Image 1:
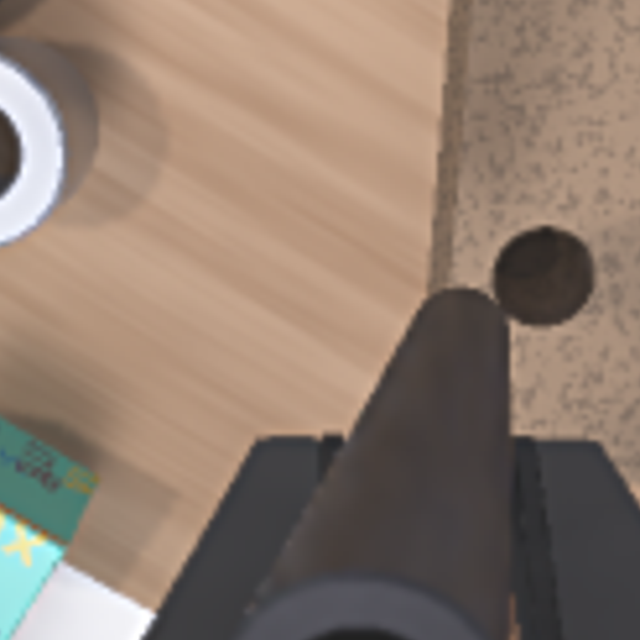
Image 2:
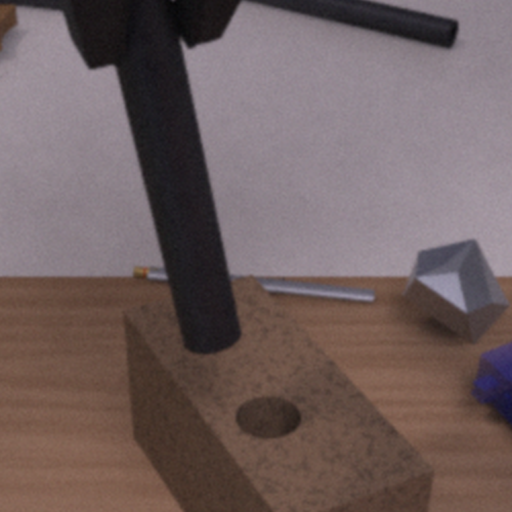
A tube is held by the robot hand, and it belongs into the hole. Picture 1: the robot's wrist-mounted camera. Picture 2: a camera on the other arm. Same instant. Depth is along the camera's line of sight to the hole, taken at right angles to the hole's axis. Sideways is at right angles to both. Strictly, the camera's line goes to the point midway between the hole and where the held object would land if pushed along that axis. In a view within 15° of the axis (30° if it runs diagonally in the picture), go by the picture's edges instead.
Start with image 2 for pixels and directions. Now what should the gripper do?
Swing the tube's tail end 10° right and 5° toward the camera, pivoting on its tip. Shift the tube 12 mm right and 7 mm away from the camera. Then slide it straight in.
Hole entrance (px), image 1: (544, 277)
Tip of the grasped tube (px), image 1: (459, 336)
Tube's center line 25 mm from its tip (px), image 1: (450, 372)
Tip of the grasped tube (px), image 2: (212, 337)
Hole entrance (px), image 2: (268, 417)
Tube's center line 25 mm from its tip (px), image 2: (186, 226)
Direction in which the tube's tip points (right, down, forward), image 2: [0.18, 0.77, 0.61]
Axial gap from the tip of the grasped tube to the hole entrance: 27 mm
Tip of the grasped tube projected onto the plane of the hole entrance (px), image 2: (214, 437)
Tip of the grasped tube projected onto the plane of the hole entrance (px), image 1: (445, 278)

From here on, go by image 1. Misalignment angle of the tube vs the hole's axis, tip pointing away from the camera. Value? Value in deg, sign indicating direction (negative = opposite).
+11

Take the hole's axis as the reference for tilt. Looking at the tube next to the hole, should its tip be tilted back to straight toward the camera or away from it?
Its tip should be tilted back toward the camera.

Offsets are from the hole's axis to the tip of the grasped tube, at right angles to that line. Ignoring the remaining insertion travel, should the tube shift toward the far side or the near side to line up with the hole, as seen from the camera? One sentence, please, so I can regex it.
It should shift toward the far side.
